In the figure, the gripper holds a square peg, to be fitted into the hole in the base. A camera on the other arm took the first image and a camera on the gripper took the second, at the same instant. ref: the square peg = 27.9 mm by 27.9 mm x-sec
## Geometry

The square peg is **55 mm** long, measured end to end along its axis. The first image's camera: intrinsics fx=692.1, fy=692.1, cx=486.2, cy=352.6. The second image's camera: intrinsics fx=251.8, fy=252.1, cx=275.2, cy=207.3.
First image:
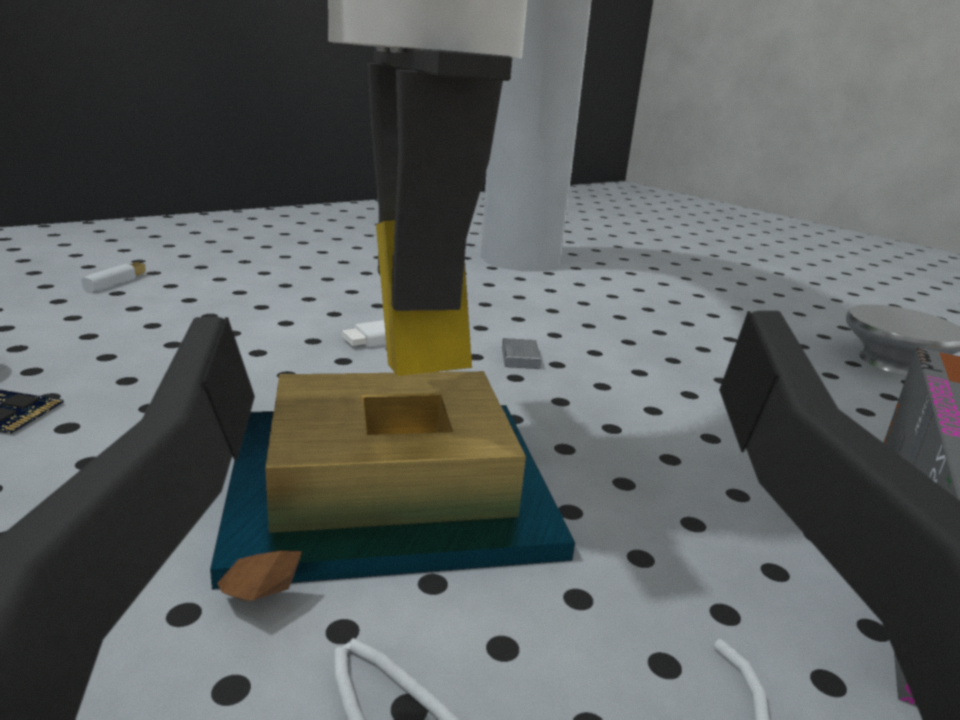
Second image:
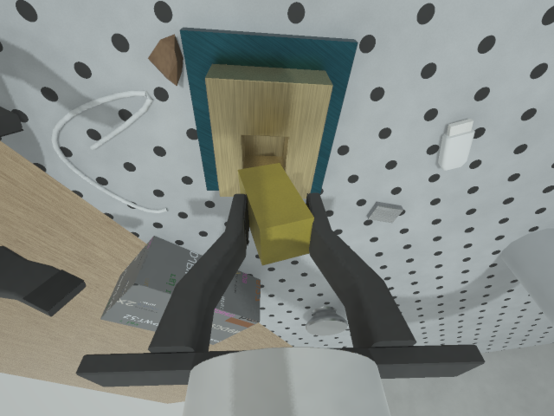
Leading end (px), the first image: [428, 366]
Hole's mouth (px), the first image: [405, 412]
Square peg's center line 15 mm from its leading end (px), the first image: [425, 328]
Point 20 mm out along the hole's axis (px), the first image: [407, 367]
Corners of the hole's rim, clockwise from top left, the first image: [363, 395], [439, 394], [451, 431], [367, 434]
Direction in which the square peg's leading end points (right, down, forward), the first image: [0.06, 0.99, 0.15]
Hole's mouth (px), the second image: [264, 156]
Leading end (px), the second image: [260, 184]
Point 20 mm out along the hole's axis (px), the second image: [264, 173]
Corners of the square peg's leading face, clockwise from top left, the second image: [237, 169], [279, 162], [279, 196], [241, 203]
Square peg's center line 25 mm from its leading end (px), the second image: [270, 206]
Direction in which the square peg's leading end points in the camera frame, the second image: [-0.30, -0.62, 0.73]
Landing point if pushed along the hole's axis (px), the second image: [260, 165]
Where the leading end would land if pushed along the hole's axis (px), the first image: [426, 415]
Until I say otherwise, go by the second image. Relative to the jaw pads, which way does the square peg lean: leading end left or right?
Left
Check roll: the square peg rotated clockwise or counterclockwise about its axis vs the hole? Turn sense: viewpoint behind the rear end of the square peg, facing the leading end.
Counterclockwise
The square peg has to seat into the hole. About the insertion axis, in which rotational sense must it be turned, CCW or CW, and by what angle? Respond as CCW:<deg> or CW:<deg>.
CW:3.2
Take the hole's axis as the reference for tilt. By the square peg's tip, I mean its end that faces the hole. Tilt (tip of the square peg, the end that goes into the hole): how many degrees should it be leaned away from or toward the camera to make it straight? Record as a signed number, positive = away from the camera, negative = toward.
-5.0°
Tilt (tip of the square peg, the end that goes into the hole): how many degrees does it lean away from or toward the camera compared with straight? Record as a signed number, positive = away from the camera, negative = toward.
5.0°
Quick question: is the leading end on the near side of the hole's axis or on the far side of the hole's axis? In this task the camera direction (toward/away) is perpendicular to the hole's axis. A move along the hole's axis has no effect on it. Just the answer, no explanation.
Far side
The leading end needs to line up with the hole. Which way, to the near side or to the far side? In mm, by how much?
Near side, 7.8 mm
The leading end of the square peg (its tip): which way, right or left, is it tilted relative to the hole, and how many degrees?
Left, 15.7°
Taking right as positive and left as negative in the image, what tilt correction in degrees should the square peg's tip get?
15.7°
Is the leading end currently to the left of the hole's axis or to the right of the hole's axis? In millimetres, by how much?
Left, 2.8 mm
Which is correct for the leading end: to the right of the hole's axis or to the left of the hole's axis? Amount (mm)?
Left, 2.8 mm
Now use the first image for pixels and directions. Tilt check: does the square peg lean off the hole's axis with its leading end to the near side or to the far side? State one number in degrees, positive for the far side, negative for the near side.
-14.9
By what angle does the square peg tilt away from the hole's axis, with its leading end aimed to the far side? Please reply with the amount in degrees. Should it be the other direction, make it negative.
-14.9
